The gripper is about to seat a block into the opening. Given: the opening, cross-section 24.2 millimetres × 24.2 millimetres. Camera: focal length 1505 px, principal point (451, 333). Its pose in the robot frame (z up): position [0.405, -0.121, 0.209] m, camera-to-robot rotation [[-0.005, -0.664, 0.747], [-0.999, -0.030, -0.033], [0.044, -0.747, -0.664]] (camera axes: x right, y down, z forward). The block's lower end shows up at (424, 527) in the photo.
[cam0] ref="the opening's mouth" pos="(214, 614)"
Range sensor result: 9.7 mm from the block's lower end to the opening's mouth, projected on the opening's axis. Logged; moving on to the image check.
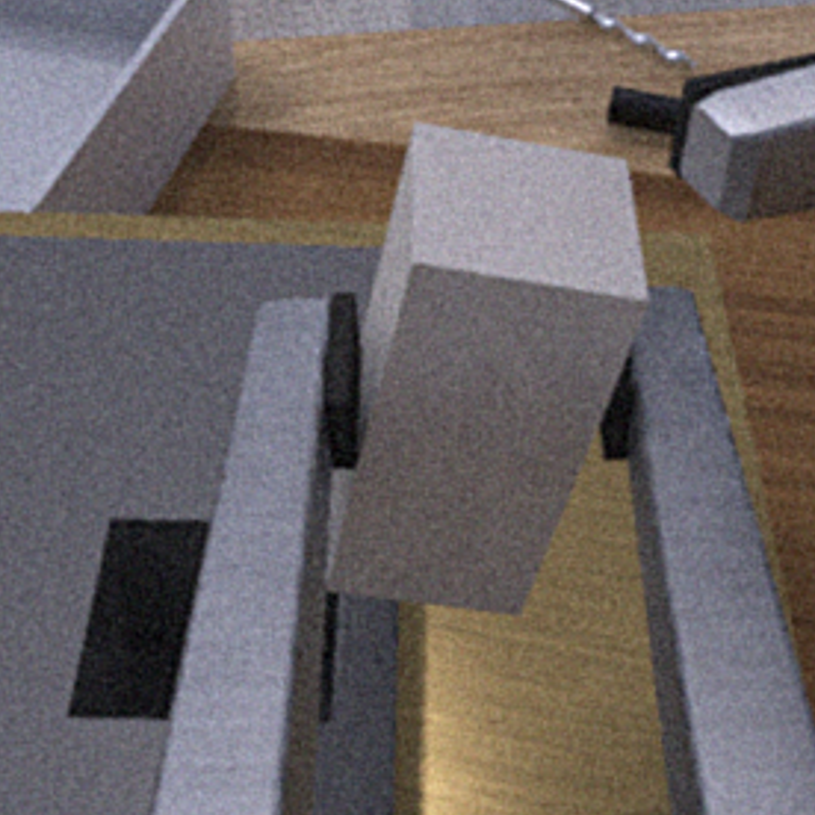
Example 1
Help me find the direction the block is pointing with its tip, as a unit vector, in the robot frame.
[0.01, 0.17, -0.98]
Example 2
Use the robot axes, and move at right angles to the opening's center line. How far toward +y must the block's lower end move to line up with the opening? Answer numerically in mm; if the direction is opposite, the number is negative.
20.2
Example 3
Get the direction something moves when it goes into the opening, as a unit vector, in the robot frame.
[0.00, 0.00, -1.00]
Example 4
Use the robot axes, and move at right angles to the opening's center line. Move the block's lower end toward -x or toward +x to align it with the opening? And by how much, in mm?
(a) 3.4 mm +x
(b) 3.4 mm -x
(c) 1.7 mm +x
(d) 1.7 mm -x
b
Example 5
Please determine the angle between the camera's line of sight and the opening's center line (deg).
38°
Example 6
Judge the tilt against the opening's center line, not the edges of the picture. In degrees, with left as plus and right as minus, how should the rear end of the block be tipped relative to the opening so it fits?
+10°
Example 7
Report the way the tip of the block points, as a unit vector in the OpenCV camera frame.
[-0.22, 0.73, 0.65]
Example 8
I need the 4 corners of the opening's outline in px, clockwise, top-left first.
(110, 518), (344, 524), (331, 723), (66, 718)
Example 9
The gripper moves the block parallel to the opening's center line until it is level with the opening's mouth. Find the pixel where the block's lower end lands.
(420, 592)
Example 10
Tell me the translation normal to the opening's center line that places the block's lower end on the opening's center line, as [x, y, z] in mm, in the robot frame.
[-3.4, 20.2, 0.0]
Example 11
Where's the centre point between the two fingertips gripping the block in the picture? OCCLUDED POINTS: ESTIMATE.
(474, 320)
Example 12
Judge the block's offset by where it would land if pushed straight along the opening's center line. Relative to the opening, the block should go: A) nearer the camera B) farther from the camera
A
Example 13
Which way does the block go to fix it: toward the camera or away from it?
Toward the camera, 1.8 mm.
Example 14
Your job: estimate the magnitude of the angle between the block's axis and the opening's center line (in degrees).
10°
